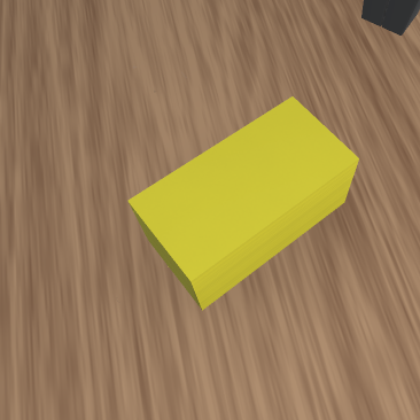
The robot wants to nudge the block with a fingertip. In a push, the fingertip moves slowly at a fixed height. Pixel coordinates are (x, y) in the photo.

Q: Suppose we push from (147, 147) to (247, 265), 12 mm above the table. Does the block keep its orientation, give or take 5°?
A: No.
